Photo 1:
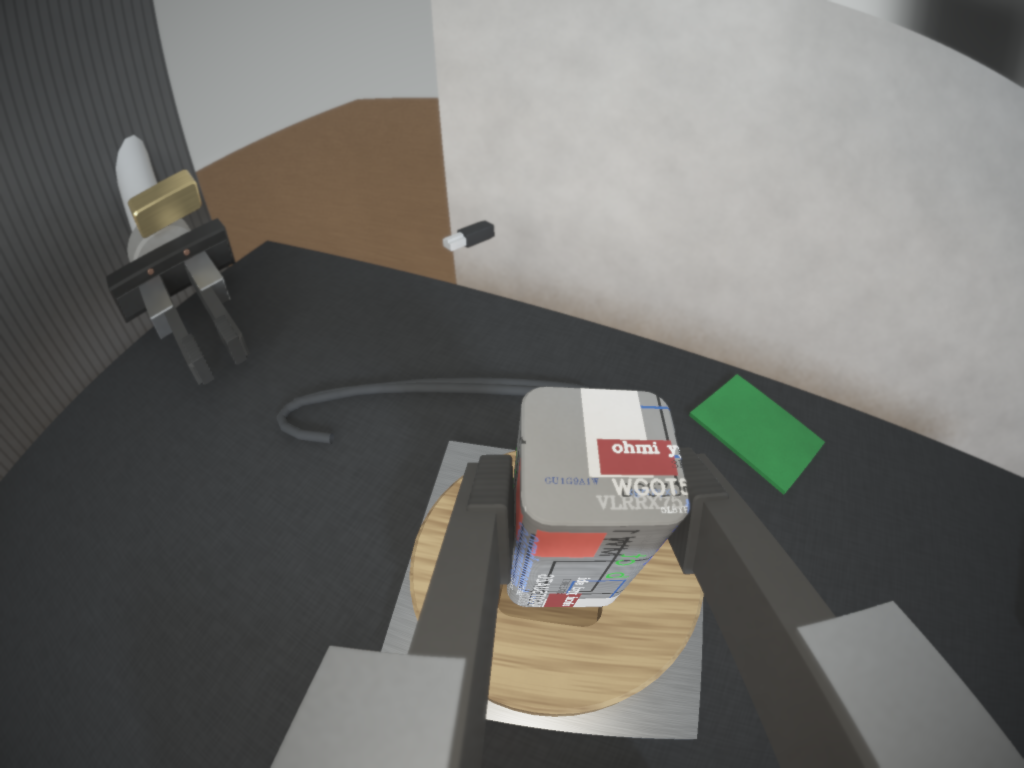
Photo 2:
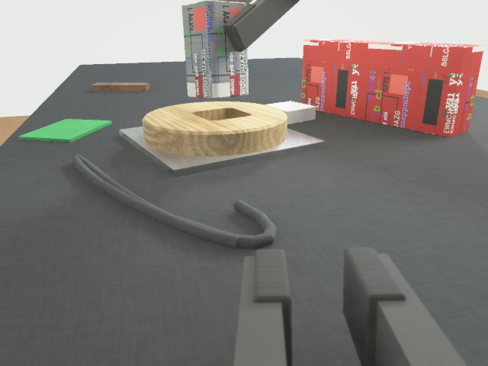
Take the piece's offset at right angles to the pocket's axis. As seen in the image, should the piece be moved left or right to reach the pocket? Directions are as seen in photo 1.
Left

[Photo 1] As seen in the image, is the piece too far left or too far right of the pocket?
Too far right

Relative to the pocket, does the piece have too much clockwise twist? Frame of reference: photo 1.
No.

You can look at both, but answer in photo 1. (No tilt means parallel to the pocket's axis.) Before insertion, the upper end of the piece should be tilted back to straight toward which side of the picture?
Left

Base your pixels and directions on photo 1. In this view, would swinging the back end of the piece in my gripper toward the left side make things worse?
No

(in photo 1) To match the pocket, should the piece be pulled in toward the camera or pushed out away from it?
Pulled in

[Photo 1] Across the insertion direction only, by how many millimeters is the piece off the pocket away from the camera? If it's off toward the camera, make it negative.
+2 mm

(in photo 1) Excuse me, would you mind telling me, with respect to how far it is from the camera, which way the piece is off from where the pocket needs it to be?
Too far from the camera
